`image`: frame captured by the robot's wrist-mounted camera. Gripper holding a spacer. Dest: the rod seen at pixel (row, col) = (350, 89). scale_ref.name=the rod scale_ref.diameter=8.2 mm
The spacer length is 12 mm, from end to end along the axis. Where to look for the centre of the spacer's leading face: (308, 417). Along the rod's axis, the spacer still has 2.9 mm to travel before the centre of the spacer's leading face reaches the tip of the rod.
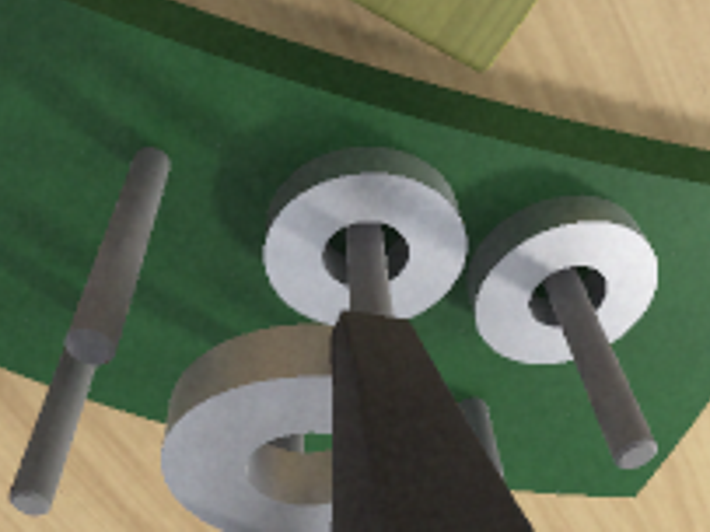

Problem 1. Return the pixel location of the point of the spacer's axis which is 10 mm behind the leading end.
(308, 461)

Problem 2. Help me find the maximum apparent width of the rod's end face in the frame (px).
41 px

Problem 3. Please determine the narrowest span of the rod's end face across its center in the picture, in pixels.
27 px

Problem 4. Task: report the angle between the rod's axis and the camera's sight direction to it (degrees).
44.1°

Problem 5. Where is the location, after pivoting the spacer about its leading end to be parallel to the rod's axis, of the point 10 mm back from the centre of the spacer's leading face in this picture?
(307, 460)

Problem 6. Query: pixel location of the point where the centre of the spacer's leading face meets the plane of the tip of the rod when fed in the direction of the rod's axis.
(308, 405)

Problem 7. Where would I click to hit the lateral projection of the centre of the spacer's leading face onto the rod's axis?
(85, 362)

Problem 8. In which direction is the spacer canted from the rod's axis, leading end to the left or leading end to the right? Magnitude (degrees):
left, 0.9°

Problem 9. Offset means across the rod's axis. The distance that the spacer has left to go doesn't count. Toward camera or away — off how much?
5.0 mm away from the camera.
